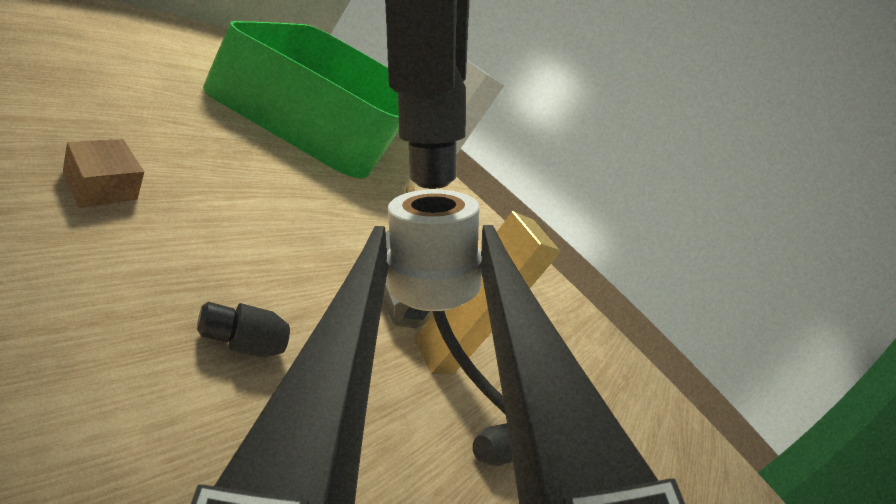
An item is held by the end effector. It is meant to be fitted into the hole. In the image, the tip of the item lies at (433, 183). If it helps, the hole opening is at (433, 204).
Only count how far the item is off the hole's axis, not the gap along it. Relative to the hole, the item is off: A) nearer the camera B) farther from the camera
A
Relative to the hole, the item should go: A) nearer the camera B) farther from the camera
B
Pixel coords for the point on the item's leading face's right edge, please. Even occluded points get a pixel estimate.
(449, 183)
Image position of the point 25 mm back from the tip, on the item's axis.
(431, 95)
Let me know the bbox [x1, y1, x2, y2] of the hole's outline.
[411, 196, 456, 212]
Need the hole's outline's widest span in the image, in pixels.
45 px
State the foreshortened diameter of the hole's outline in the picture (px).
16 px
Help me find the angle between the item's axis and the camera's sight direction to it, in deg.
70 degrees
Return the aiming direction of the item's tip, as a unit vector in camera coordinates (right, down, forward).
[0.00, 0.88, 0.48]
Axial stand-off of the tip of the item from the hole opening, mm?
7.5 mm
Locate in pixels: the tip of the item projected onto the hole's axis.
(433, 180)
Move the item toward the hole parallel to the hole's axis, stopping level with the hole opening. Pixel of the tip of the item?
(433, 207)
